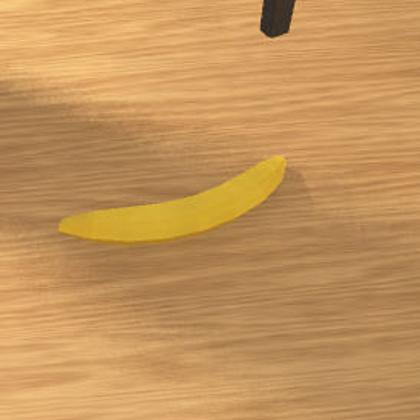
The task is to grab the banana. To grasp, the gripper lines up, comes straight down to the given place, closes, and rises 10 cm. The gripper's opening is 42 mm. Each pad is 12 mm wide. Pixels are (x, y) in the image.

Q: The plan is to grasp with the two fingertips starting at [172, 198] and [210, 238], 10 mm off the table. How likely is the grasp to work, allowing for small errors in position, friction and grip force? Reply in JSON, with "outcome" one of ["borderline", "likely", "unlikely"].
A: {"outcome": "borderline"}
